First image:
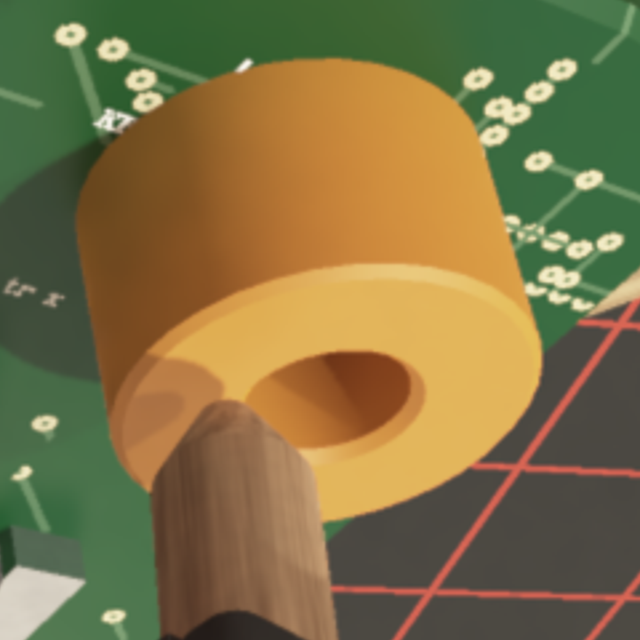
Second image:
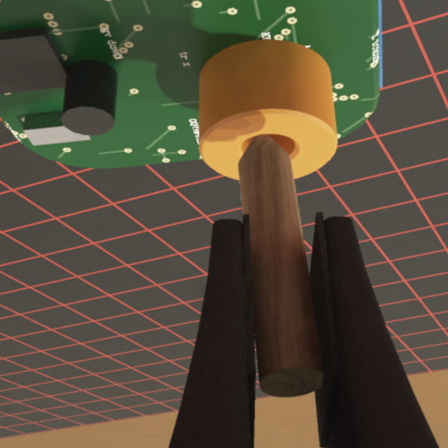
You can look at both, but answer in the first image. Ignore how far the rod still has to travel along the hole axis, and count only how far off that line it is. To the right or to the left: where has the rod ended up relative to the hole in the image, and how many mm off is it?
To the left, 4.0 mm

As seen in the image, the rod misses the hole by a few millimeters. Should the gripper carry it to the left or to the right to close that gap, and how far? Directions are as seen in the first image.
To the right, 4.0 mm

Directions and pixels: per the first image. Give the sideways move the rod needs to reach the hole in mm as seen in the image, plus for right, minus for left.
+4.0 mm

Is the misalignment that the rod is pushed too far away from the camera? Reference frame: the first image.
No

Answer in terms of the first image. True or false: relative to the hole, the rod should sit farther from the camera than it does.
True

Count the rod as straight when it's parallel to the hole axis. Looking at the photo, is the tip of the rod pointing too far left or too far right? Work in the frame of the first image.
It's pointing too far right.

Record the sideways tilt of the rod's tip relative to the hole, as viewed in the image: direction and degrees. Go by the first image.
Right, 4°

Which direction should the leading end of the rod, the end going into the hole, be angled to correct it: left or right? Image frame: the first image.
left

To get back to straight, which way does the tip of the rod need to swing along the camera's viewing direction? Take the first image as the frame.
Toward the camera

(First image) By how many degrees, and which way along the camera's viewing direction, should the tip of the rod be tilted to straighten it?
10° toward the camera
